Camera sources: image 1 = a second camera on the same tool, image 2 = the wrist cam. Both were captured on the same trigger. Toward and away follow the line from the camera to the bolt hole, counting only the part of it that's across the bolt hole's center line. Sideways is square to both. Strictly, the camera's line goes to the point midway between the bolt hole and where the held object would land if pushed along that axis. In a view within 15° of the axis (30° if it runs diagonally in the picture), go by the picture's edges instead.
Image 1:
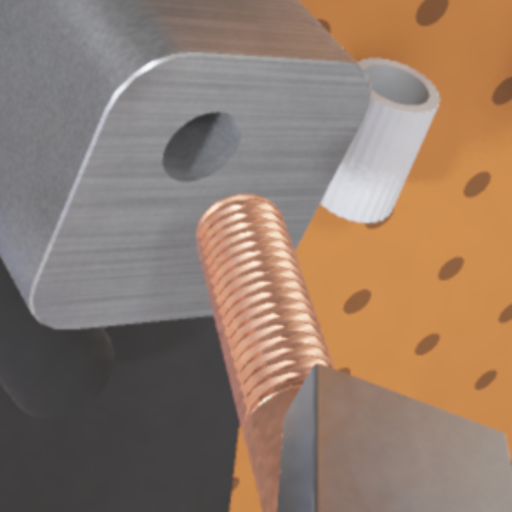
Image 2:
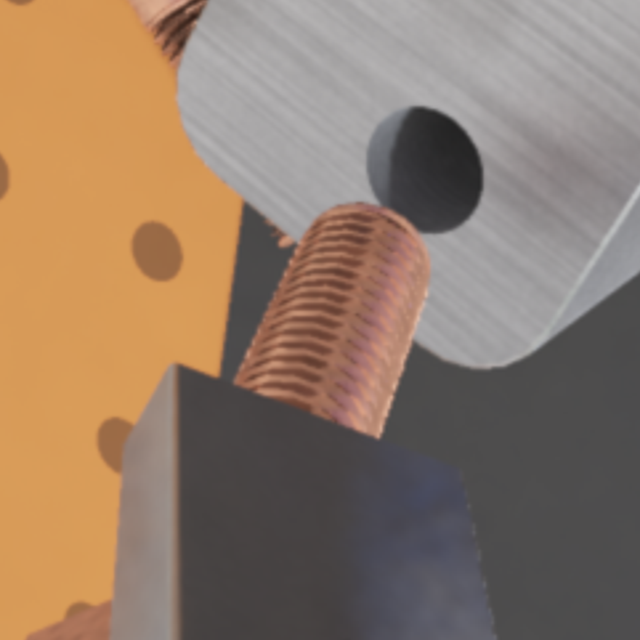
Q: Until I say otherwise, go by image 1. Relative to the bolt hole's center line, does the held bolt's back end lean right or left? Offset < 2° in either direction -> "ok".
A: left
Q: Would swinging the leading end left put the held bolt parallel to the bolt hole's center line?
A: yes
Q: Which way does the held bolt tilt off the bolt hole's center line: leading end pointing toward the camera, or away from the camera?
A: away
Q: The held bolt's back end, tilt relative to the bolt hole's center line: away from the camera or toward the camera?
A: toward
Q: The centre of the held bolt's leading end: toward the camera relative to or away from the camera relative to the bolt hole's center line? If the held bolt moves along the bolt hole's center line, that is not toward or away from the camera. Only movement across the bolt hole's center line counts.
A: toward
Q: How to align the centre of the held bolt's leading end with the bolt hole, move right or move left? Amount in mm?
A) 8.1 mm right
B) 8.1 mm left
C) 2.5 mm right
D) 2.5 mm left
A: C
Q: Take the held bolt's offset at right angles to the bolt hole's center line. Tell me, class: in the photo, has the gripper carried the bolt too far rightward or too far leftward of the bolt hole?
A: It has carried it too far leftward.
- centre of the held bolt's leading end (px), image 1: (239, 228)
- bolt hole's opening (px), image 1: (202, 147)
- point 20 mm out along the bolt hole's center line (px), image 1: (271, 239)
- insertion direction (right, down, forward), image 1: [-0.52, -0.58, 0.63]
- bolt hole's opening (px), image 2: (423, 170)
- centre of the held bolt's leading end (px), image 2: (366, 259)
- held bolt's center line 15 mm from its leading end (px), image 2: (330, 349)
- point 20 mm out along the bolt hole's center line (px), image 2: (320, 223)
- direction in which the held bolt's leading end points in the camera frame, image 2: [0.27, -0.34, 0.90]
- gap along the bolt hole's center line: 18.4 mm
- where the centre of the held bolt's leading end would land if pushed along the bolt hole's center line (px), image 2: (458, 207)
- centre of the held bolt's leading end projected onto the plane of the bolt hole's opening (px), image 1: (176, 142)
